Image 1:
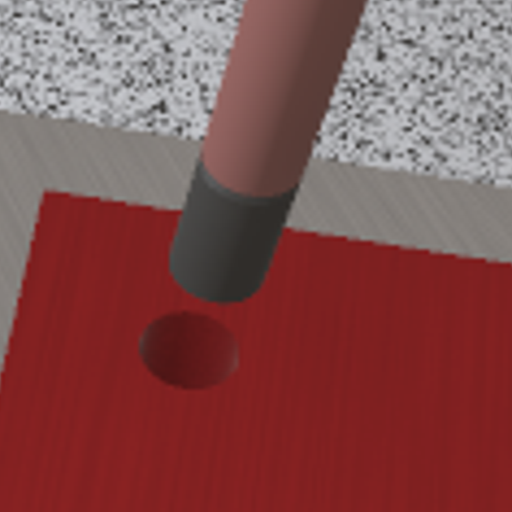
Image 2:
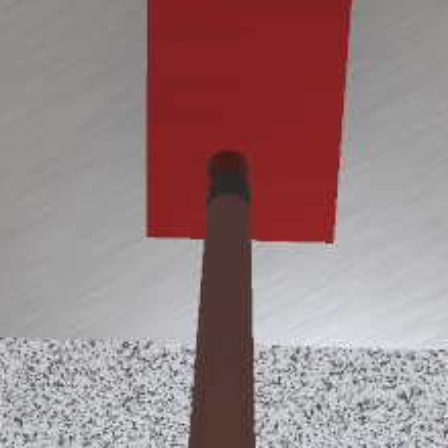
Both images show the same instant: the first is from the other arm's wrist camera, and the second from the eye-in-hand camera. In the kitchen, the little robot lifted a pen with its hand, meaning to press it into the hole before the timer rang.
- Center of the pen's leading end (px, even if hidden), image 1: [214, 273]
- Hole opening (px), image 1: [189, 349]
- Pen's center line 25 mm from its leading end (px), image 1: [286, 57]
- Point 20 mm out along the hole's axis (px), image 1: [224, 198]
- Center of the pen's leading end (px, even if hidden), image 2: [228, 188]
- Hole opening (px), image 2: [227, 170]
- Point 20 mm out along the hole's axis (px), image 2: [227, 210]
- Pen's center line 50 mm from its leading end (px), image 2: [226, 296]
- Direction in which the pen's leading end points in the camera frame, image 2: [0.00, -0.31, 0.95]
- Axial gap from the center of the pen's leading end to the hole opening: 11.1 mm
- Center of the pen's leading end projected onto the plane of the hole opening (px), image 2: [229, 167]
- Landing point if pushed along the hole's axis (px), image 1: [195, 353]
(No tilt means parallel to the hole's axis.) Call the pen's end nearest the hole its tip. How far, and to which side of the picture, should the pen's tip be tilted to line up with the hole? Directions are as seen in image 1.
3.5° to the right
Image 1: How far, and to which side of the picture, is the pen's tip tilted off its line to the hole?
3.5° to the left
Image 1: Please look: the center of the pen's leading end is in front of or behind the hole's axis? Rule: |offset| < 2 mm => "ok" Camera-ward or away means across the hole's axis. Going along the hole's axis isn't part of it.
ok
